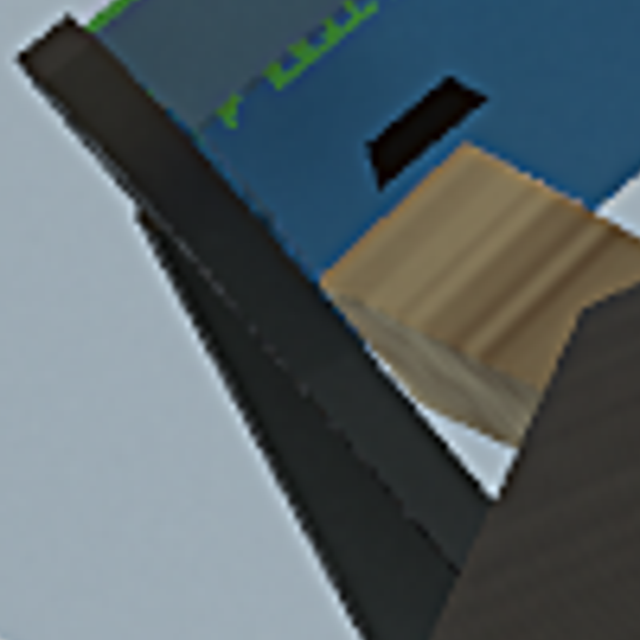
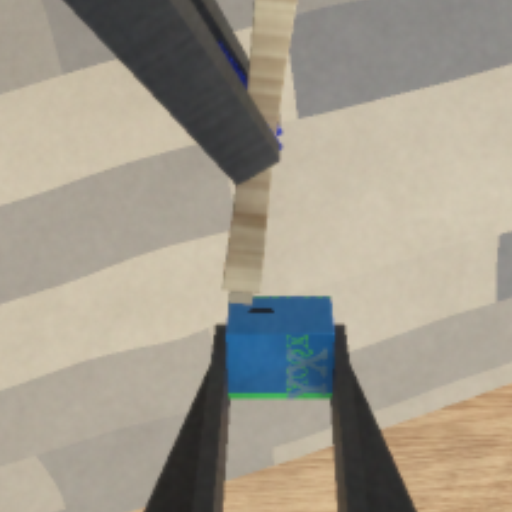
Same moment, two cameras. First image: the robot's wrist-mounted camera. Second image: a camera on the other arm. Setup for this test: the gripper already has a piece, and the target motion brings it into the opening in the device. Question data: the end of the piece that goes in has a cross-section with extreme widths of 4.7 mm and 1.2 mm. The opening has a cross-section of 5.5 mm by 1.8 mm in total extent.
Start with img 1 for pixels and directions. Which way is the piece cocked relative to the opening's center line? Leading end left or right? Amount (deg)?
6.2° left
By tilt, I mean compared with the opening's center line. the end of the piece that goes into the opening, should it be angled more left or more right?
right
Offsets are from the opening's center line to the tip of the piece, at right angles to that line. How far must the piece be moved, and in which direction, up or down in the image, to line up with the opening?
3.4 mm up
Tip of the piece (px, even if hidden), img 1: (387, 246)
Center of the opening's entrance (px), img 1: (420, 127)
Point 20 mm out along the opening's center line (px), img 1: (635, 285)
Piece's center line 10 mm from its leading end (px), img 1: (514, 311)
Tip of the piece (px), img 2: (240, 301)
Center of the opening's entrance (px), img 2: (261, 310)
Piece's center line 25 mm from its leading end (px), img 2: (252, 187)
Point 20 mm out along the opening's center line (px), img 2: (260, 221)
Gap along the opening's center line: 3.1 mm
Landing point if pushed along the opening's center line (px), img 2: (240, 314)
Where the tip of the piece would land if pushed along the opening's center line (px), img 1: (359, 223)
